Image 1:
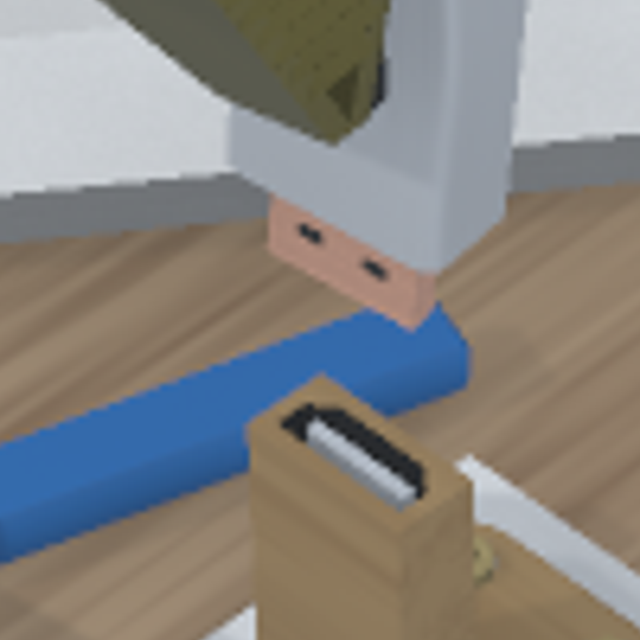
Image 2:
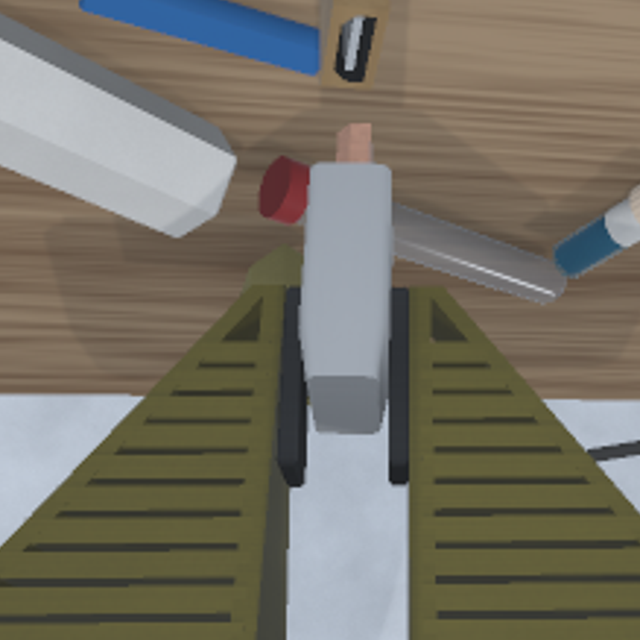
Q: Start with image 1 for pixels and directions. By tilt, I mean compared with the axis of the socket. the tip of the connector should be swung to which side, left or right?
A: right
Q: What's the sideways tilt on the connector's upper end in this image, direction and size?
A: Right, 5°
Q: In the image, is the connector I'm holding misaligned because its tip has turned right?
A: No
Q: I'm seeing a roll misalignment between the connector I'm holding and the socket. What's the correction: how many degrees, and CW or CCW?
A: 10° CW
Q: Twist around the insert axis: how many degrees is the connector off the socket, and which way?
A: 10°, counterclockwise
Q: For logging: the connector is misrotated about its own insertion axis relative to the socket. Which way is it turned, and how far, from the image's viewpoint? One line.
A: counterclockwise 10 degrees
